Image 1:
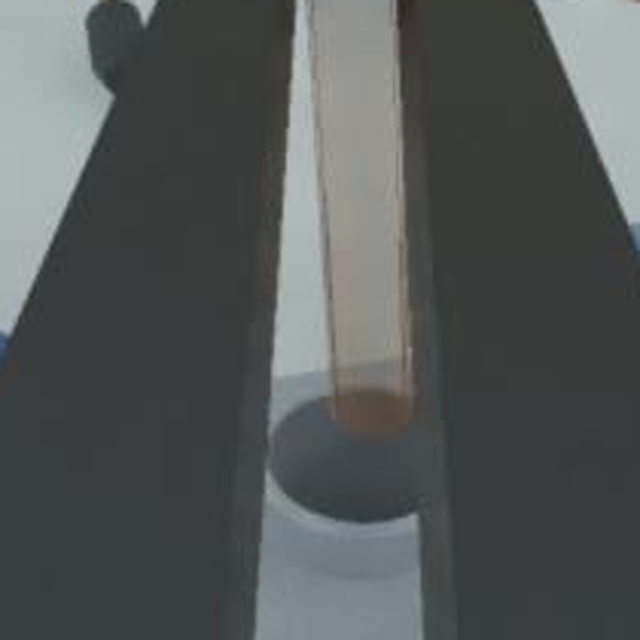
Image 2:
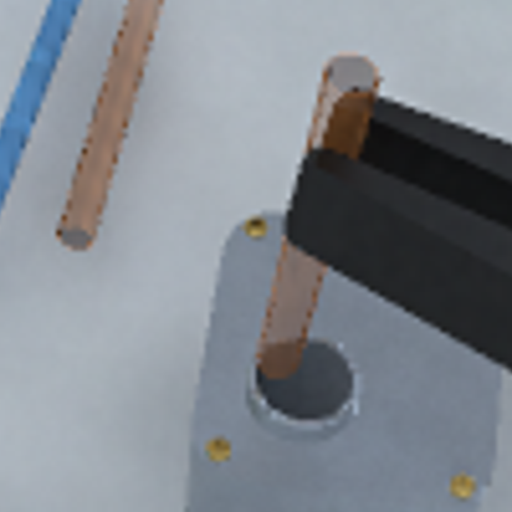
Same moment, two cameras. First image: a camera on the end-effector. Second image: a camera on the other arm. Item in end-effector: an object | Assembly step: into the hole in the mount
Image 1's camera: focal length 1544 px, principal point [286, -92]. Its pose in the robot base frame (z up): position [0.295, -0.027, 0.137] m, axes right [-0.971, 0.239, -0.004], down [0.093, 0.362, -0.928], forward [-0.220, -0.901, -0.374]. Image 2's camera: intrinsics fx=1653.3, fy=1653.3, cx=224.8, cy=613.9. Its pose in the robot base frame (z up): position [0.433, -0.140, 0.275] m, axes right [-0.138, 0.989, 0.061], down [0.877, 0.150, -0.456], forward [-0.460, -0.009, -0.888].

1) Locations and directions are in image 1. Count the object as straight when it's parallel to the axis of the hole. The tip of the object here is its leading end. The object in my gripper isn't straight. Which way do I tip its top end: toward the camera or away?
Away from the camera.
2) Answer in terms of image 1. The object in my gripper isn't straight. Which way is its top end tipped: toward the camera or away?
Toward the camera.
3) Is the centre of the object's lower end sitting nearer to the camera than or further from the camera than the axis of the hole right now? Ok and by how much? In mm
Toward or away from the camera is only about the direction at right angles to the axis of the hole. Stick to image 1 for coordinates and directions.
6 mm further
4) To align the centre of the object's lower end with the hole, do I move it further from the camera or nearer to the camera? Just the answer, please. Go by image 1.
Nearer
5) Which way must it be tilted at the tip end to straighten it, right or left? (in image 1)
left
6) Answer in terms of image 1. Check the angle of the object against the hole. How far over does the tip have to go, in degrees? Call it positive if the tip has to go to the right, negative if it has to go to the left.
-3°
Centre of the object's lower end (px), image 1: [371, 407]
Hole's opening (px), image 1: [360, 453]
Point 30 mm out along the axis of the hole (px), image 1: [365, 172]
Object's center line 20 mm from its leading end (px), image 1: [363, 239]
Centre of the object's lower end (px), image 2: [277, 360]
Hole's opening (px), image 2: [304, 379]
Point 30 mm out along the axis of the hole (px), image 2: [324, 269]
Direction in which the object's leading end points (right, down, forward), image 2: [-0.11, 0.38, 0.92]
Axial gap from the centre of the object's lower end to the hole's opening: 1 mm
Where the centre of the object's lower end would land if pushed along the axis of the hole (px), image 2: [276, 362]
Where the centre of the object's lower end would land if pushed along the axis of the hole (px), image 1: [371, 411]
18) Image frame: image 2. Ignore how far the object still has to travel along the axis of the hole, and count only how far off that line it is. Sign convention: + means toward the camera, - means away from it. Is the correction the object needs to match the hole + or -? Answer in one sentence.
The correction is +.
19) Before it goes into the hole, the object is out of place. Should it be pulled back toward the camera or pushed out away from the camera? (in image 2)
Pulled back
